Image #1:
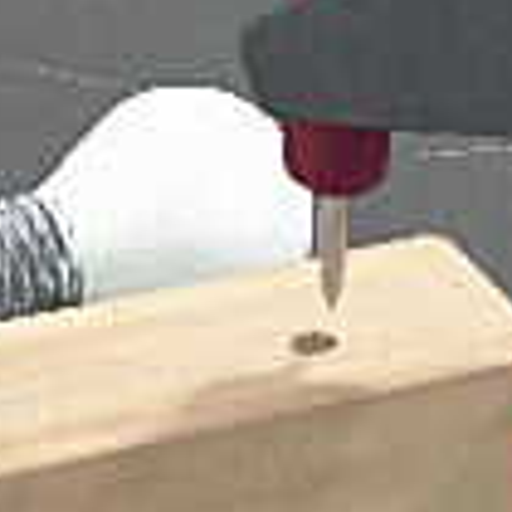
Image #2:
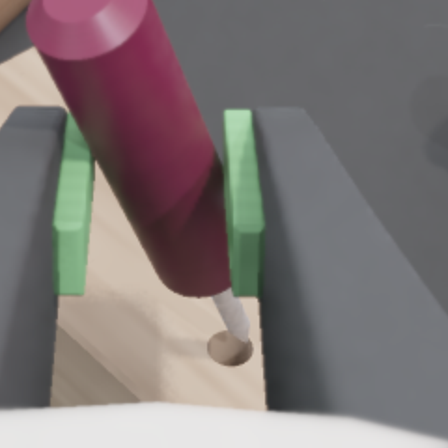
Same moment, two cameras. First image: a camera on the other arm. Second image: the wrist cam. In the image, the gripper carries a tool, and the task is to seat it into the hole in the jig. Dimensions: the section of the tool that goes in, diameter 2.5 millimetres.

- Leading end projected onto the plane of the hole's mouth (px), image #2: [244, 360]
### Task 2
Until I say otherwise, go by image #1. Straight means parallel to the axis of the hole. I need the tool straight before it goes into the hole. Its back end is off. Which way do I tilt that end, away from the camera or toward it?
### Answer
Away from the camera.
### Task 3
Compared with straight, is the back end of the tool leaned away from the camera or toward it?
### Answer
Toward the camera
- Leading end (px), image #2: [246, 341]
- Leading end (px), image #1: [330, 309]
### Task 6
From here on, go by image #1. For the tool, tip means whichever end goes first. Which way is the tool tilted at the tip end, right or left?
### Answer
Left
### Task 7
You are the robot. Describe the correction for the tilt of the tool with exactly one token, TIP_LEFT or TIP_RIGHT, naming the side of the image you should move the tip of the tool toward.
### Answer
TIP_RIGHT
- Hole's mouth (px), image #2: [230, 348]
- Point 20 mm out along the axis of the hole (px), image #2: [237, 212]
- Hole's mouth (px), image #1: [312, 343]
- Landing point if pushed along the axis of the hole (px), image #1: [333, 338]
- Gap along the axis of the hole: 3.0 mm
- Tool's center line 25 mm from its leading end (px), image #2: [186, 217]
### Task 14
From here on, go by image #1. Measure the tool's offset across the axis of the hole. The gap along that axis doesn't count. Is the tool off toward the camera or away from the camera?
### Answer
away from the camera
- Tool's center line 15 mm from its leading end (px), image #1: [334, 191]
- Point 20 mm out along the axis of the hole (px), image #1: [291, 145]
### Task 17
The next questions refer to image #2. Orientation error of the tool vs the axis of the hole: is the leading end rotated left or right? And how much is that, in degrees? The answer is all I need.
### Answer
14 degrees right
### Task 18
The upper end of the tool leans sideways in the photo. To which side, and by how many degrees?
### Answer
Left, 14°
